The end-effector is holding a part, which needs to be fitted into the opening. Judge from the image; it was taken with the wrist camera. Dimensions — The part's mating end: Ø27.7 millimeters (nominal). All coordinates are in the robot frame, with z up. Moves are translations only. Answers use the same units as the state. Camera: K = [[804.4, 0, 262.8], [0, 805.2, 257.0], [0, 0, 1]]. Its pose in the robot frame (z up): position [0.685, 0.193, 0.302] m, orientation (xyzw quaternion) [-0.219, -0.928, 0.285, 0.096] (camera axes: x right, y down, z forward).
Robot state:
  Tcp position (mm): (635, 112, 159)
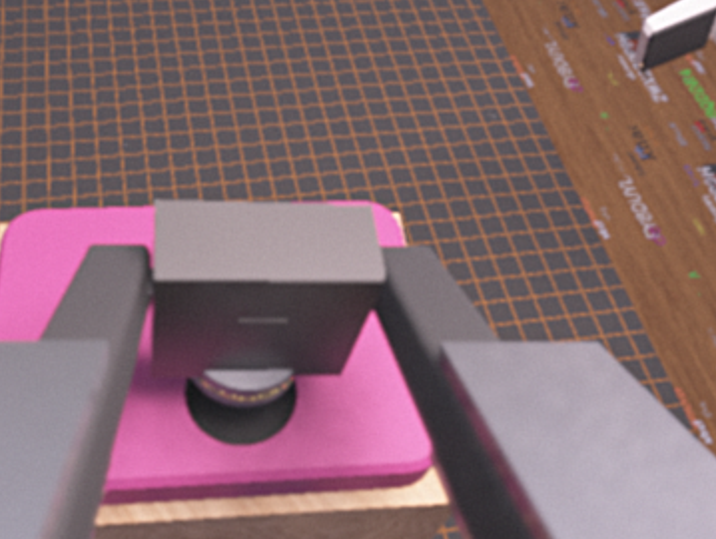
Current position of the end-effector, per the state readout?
(635, 112, 159)
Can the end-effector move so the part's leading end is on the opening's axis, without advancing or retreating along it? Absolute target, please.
(638, 117, 159)
